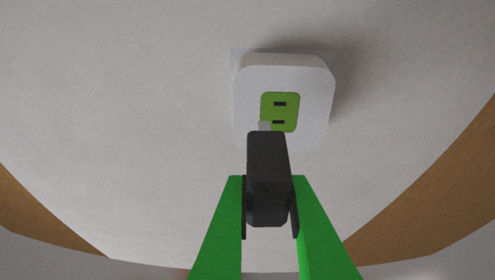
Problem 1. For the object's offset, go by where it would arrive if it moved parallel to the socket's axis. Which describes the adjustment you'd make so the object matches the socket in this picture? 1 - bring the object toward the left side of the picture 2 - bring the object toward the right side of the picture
2
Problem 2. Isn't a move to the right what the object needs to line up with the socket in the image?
Yes
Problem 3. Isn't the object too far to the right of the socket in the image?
No
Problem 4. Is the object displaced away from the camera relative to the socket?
No
